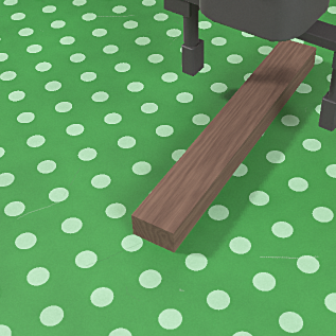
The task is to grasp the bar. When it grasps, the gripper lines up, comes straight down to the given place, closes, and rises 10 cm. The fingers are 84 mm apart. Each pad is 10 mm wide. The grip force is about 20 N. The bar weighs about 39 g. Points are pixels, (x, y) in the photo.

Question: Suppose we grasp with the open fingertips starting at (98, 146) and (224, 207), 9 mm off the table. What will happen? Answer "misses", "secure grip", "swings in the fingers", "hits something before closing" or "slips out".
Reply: secure grip
